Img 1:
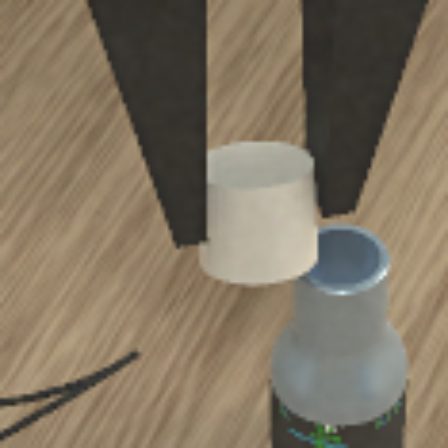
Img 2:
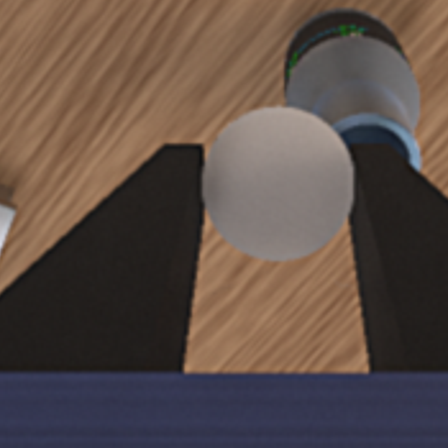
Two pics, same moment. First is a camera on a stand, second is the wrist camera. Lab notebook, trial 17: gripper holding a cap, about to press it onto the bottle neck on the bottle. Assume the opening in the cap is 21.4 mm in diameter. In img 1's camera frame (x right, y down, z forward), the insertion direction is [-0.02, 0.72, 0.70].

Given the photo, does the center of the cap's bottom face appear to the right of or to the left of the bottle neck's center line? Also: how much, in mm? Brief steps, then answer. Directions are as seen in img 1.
Leading end at [259, 259], bottle neck at [341, 257]
Gap along the axis ≈ 4.2 mm
Pushed straight on, it lands at [259, 274]
Its miss has a component of 82.0 px to the left
Scale that way ≈ 4.91 px/mm
Offset = 82.0 / 4.91 = 16.7 mm
=> left, 16.7 mm

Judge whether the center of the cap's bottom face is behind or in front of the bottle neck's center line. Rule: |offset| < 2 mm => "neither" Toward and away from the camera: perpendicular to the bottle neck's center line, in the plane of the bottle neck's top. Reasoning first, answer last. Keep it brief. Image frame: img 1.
Img 1: leading end at [259, 259], bottle neck at [341, 257]
Img 2: leading end at [271, 174], bottle neck at [367, 165]
Let g be the gap along the axis, d the offset away from img 1's camera, and s the offset to the right in img 1
s ≈ -16.7 mm
In img 1 it looks -0.8 mm out along the axis: 0.7 g + 0.72 d + 0.02 s = -0.8
In img 2 it looks -2.1 mm out along the axis: 0.41 g - 0.79 d + 0.46 s = -2.1
Solving: g = 4.3 mm, d = -4.8 mm
=> in front

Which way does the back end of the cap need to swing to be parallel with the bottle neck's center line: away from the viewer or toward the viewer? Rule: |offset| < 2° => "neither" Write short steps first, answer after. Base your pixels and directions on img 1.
Leading end at [259, 259]
20 mm back along its center line: [254, 168]
If it were straight, that would be at [258, 188]
The difference has a component of 24.6 px away from the viewer
At about 3.53 px/mm, that's 24.6 / 3.53 = 7.0 mm
Its back end leans asin(7.0 / 20) = 20° that way, so its leading end points toward the viewer
=> toward
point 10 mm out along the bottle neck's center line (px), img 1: [342, 222]
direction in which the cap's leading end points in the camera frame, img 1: [0.03, 0.92, 0.40]
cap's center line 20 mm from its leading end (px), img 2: [278, 183]
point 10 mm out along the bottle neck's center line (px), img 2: [372, 188]
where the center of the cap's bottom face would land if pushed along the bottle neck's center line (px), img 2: [272, 164]
